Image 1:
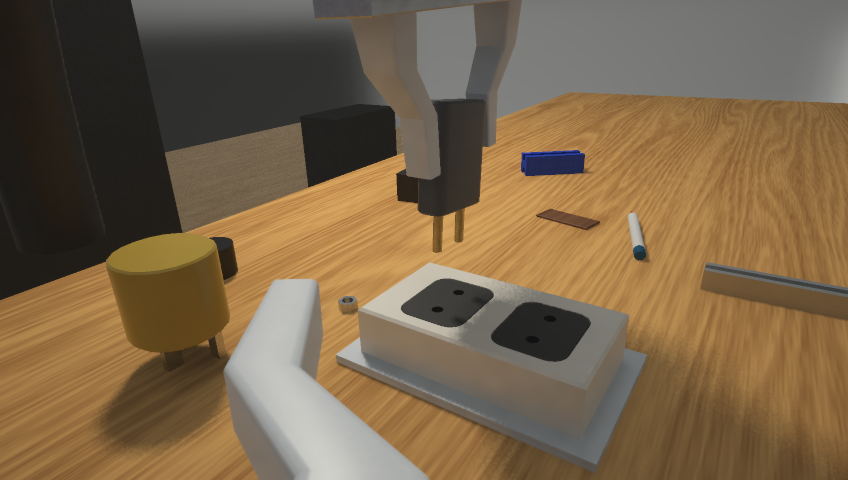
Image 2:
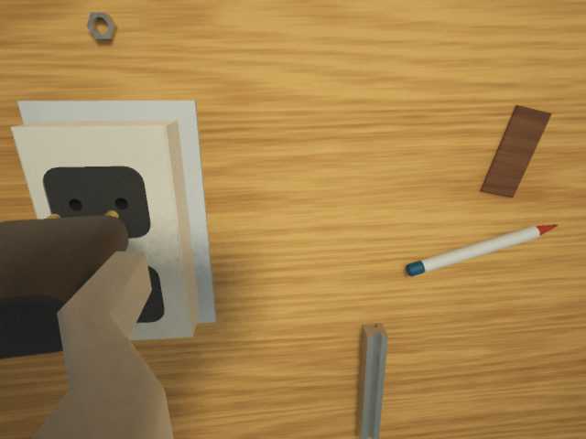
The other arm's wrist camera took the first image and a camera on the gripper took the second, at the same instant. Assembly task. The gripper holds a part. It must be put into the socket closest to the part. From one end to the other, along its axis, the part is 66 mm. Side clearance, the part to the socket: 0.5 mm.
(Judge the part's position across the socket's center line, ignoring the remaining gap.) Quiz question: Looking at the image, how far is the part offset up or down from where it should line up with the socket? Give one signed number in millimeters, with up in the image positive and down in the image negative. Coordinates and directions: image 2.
+3.4 mm

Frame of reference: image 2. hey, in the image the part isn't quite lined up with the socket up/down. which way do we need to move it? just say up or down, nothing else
down

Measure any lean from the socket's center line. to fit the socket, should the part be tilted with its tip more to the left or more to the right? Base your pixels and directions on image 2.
right

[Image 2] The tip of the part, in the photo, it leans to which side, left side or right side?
left

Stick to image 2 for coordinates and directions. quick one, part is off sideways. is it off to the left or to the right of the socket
to the right

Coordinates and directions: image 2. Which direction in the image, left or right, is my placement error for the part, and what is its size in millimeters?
Right, 5.7 mm

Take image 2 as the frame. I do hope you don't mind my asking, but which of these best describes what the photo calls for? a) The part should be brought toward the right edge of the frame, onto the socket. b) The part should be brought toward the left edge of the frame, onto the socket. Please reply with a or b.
b
